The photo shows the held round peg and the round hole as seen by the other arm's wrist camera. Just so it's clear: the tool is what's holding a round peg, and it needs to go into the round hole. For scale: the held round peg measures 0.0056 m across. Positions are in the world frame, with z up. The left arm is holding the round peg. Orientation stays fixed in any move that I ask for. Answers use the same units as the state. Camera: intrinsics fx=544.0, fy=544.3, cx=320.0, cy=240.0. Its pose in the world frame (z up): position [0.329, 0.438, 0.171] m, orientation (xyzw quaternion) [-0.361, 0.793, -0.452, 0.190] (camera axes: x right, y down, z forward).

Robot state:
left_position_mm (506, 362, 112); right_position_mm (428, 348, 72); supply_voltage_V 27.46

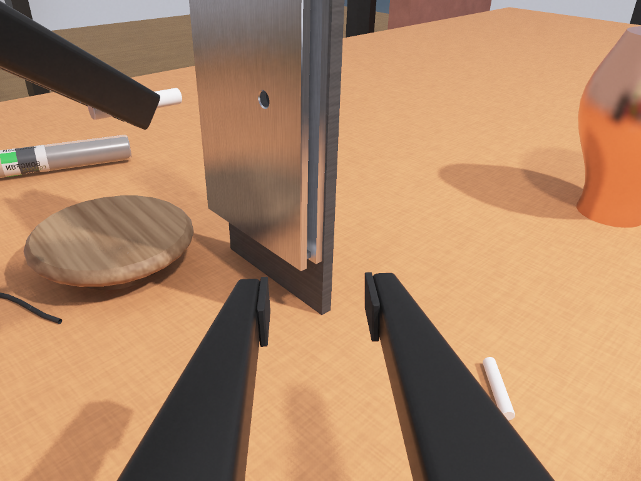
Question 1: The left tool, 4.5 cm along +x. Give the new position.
(551, 362, 112)

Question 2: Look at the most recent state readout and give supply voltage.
27.46 V

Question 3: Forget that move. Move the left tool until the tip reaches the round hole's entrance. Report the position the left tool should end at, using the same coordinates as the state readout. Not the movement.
(511, 321, 102)
